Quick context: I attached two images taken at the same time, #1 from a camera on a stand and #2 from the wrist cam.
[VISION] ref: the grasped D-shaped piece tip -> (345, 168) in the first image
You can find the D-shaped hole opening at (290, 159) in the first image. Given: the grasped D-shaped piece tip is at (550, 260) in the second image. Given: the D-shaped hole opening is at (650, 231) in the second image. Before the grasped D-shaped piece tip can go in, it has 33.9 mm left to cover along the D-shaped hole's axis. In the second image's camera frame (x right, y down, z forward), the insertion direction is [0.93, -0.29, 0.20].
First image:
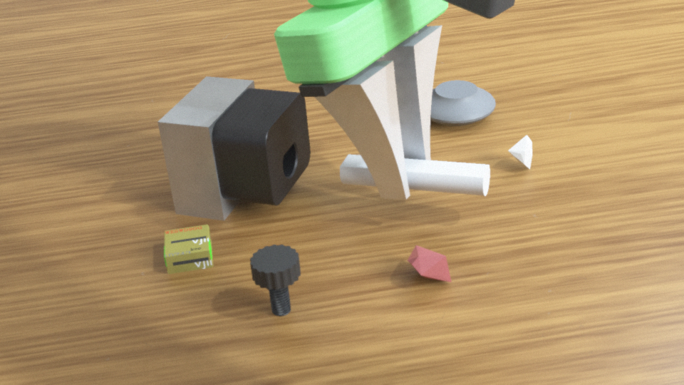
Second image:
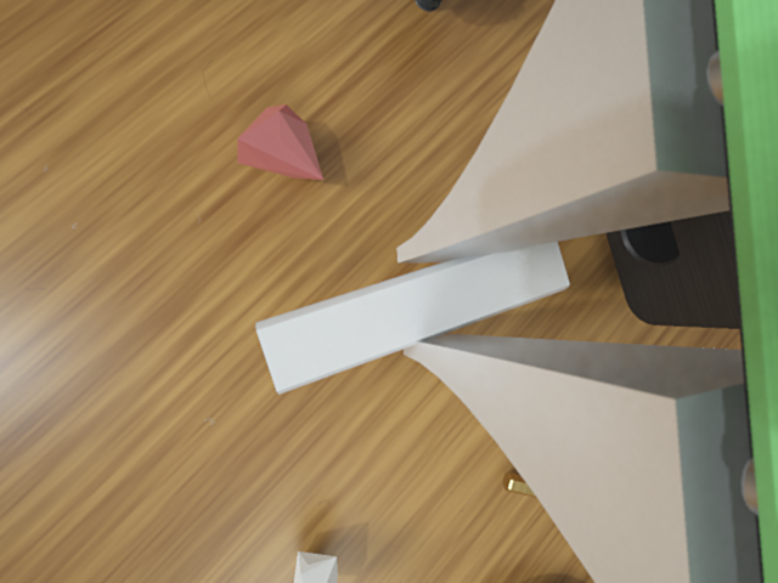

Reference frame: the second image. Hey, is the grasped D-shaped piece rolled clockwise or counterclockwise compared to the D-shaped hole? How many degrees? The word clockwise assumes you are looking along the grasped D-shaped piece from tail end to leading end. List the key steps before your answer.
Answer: Across its leading end, its midline runs from (541, 230) to (559, 290)
Matched to the D-shaped hole, that would run from (541, 231) to (560, 290)
So it's rolled about 2° clockwise
Answer: clockwise, 2°
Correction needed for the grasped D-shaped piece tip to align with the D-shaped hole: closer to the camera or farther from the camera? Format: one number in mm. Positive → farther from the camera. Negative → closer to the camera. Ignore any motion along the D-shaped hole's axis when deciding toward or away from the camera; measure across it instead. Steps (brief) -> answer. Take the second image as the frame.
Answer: The second image: leading end at (550, 260), D-shaped hole at (650, 231)
The first image: leading end at (345, 168), D-shaped hole at (290, 159)
Let g be the gap along the axis, d the offset away from the second image's camera, and s the offset downward in the second image
s ≈ -0.7 mm
In the second image it looks 24.9 mm out along the axis: 0.71 g + 0.7 d = 24.9
In the first image it looks 1.3 mm across the axis (down is positive): 0.81 d - 0.59 s = 1.3
Solving: g = 34.0 mm, d = 1.1 mm
Answer: -1.1
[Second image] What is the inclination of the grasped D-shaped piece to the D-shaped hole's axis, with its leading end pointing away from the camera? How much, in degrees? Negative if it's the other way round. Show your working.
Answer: If it were straight, the grasped D-shaped piece would be seen about 57° from end-on
It's seen about 55° from end-on
Its tail end leans 57 - 55 = 2° closer to the camera, so its leading end points farther from the camera
Answer: 2
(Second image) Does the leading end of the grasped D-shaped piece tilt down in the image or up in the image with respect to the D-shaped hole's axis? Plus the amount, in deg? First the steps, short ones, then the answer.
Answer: Leading end at (550, 260)
50 mm back along its center line: (389, 316)
If it were straight, that would be at (387, 314)
The difference has a component of 2.9 px down in the image
At about 3.85 px/mm, that's 2.9 / 3.85 = 0.8 mm
Its tail end leans asin(0.8 / 50) = 1° that way, so its leading end points up in the image
Answer: up, 1°
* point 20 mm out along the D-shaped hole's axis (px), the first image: (322, 163)
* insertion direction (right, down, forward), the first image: [-0.94, -0.12, 0.32]
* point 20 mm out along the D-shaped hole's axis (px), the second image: (594, 249)
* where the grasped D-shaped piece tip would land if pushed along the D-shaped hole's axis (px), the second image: (646, 229)
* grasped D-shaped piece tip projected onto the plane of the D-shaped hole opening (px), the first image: (290, 161)
